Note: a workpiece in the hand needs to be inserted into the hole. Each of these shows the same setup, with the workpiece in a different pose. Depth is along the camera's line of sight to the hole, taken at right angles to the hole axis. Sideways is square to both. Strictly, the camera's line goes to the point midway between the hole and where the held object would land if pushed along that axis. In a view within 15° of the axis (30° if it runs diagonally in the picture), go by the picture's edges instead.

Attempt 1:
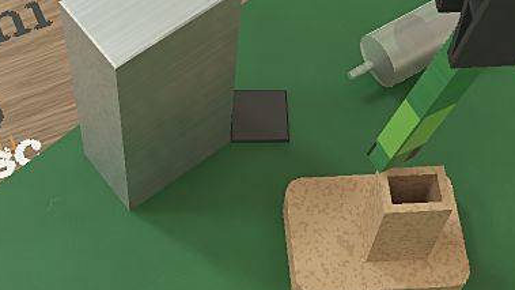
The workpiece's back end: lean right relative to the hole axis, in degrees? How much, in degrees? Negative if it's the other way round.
+9
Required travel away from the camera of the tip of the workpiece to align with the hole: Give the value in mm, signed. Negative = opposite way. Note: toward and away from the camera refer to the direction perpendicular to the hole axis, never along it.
-7
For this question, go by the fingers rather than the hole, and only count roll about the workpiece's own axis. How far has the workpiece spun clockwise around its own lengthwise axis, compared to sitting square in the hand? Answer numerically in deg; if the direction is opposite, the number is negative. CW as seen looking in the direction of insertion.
-26
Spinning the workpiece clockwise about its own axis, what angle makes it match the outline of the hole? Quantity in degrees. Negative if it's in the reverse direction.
+26

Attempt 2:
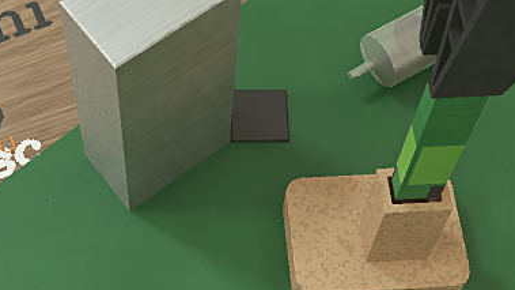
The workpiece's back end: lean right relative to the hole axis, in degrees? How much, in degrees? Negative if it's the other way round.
0
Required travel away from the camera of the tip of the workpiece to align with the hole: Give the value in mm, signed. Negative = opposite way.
0
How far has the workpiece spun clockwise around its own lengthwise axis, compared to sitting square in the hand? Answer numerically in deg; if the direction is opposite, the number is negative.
0
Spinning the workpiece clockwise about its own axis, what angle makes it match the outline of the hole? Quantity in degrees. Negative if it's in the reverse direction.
0

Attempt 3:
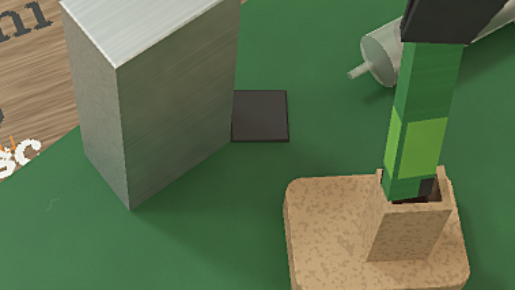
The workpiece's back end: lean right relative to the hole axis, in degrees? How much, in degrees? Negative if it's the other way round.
-7
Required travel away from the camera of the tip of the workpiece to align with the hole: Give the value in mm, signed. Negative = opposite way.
+2
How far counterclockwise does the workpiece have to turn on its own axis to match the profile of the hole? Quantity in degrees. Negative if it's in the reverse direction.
-7

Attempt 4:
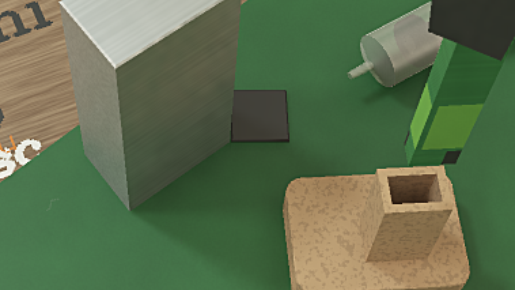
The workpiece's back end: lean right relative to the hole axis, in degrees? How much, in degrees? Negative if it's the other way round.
0
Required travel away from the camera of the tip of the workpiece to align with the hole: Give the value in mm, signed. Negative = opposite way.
0
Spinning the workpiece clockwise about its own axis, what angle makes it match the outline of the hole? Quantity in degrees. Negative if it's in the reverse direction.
0

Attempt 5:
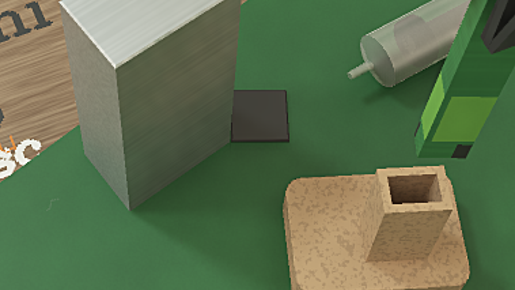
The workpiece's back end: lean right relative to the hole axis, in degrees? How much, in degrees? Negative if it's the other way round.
+1
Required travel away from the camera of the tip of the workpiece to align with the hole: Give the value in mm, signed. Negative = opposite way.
0
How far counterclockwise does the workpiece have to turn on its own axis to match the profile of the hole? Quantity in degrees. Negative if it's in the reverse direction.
+3

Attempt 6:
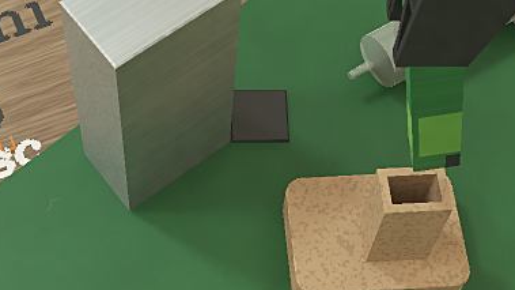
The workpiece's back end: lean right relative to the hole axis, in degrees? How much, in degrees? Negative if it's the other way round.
-10
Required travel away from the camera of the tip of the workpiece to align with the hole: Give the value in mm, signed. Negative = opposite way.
-5
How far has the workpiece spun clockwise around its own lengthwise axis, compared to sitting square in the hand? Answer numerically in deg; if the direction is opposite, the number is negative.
-3
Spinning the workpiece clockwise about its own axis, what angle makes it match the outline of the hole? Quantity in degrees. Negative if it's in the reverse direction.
+1

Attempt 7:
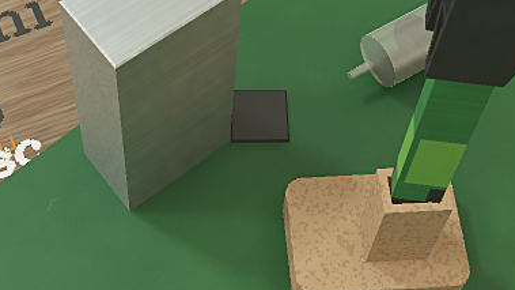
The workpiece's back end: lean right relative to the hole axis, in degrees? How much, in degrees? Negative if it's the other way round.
0
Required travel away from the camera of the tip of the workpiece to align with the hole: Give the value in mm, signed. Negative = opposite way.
+11
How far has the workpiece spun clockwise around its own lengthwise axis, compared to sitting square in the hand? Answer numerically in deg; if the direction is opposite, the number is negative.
0
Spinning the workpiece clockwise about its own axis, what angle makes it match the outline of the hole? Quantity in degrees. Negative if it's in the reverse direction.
-11

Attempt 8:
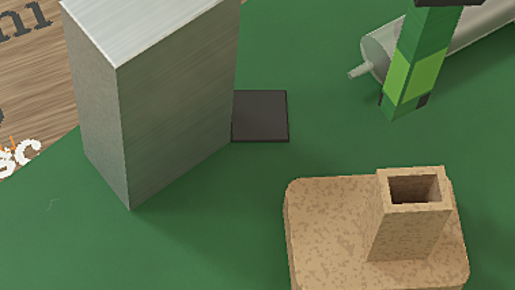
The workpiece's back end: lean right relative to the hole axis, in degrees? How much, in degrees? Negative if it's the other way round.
0
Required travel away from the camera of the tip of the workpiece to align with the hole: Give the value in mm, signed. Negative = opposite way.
-25
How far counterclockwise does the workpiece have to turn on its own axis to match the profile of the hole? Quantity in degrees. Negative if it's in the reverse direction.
-25
